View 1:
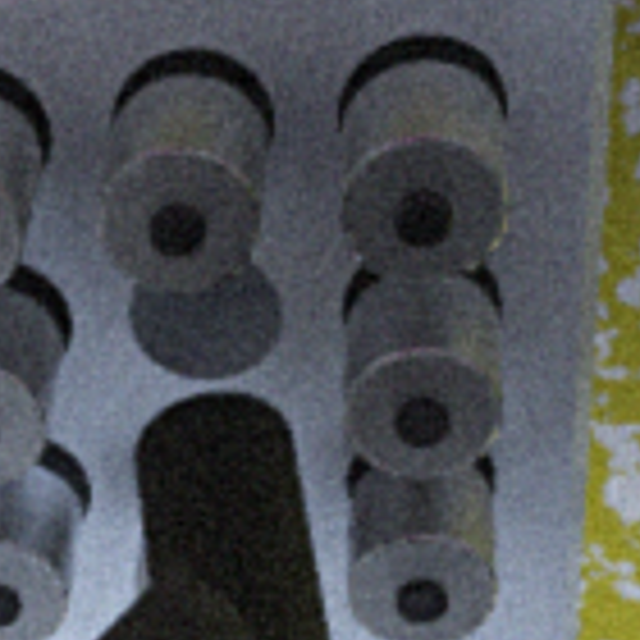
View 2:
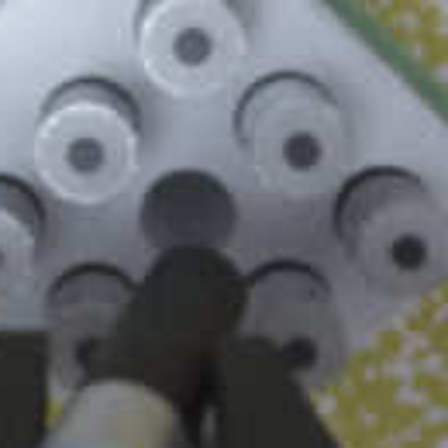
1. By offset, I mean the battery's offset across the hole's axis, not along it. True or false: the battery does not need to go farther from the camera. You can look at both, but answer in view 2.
True

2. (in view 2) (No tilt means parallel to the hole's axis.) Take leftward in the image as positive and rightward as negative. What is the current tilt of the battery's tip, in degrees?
-12°
